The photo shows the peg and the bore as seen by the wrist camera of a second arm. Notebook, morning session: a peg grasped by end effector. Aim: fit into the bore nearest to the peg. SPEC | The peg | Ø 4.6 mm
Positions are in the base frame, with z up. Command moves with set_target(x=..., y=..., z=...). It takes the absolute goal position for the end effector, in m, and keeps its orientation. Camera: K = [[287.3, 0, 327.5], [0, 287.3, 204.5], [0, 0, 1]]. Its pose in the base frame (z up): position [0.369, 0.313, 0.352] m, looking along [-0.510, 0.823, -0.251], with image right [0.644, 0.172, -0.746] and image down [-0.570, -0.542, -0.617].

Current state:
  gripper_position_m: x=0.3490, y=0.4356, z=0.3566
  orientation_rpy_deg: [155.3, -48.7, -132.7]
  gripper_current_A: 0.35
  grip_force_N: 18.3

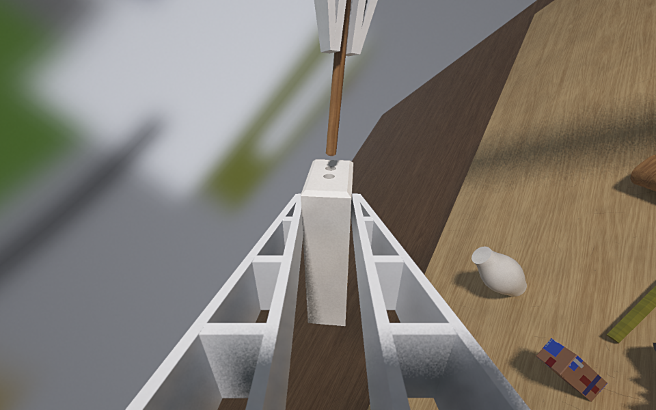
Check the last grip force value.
18.3 N
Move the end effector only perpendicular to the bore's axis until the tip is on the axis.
set_target(x=0.3490, y=0.4356, z=0.3566)
